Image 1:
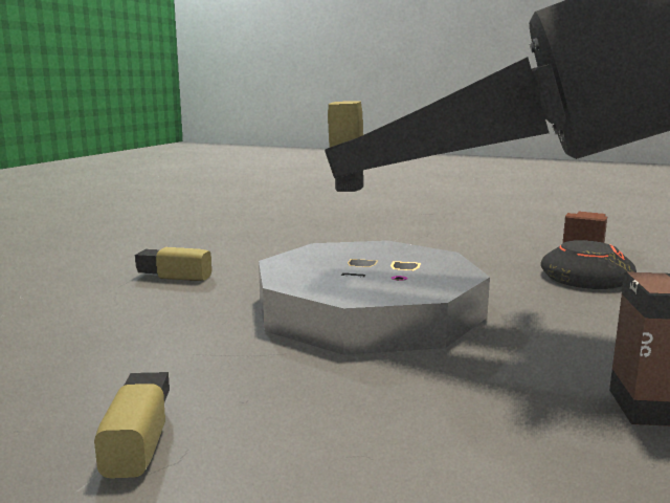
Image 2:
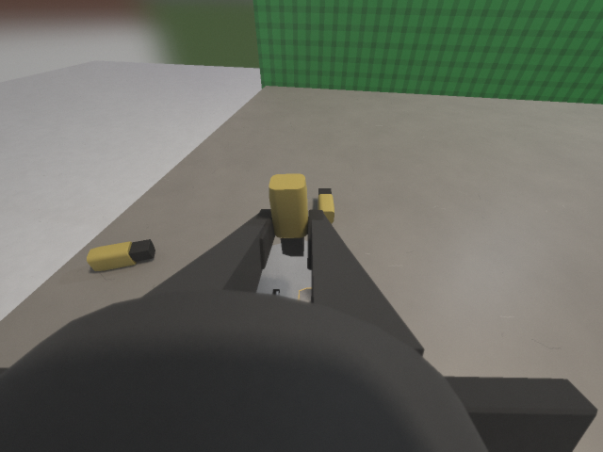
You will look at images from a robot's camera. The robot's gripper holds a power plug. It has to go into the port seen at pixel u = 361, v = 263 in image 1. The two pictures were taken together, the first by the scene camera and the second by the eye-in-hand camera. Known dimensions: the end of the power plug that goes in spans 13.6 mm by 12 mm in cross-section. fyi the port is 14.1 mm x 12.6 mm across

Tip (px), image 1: (348, 189)
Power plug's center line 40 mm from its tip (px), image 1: (345, 109)
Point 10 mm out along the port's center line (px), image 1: (362, 245)
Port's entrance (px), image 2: (308, 297)
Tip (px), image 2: (293, 248)
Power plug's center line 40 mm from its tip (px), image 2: (287, 187)
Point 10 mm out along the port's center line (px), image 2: (309, 288)
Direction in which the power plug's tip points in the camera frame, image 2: [0.03, 0.78, 0.63]
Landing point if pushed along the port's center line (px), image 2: (295, 290)
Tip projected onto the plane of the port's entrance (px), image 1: (348, 267)
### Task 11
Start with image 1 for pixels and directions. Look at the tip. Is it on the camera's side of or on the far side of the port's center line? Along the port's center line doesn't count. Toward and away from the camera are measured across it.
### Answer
Camera's side
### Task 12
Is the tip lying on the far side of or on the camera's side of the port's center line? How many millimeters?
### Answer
Camera's side, 8 mm
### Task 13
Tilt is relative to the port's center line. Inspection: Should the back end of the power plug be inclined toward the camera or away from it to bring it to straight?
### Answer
The back end should be inclined 2° away from the camera.
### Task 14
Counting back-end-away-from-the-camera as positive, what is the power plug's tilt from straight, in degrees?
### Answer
-2 degrees
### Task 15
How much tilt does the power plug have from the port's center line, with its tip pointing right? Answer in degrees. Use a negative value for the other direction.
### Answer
3
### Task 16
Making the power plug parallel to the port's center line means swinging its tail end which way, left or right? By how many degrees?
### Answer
Right, 3°
